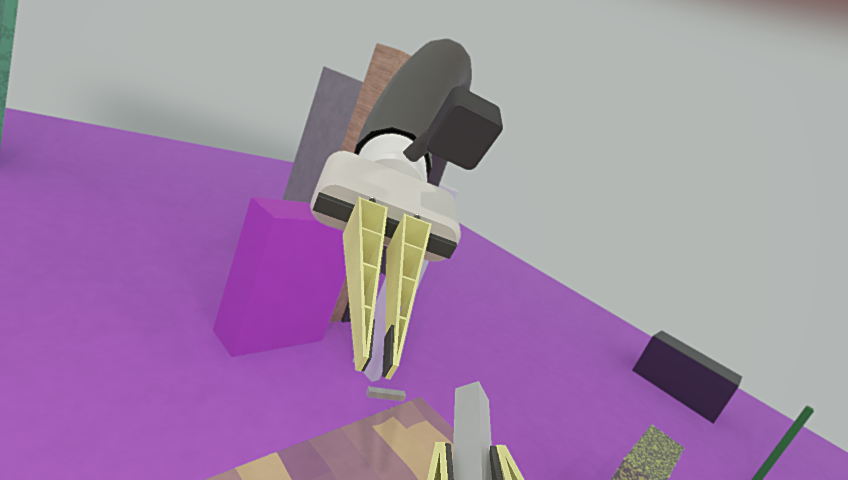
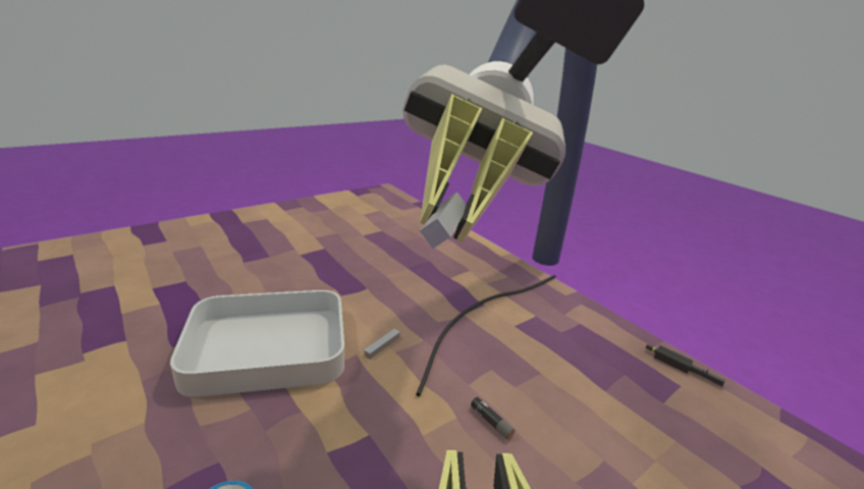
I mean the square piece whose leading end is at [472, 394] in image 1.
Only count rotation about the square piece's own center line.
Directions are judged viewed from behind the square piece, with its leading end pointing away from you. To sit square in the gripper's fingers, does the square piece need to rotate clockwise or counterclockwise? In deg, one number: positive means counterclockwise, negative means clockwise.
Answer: -29
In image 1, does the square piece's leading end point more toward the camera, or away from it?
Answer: away
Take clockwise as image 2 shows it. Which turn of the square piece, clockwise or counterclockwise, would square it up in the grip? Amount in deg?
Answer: 29° counterclockwise
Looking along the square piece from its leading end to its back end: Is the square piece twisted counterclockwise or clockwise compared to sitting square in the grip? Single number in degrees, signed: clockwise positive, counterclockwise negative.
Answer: 29
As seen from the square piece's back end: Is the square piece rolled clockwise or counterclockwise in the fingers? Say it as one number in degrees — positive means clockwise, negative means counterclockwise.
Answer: -29
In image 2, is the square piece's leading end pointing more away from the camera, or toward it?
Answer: toward
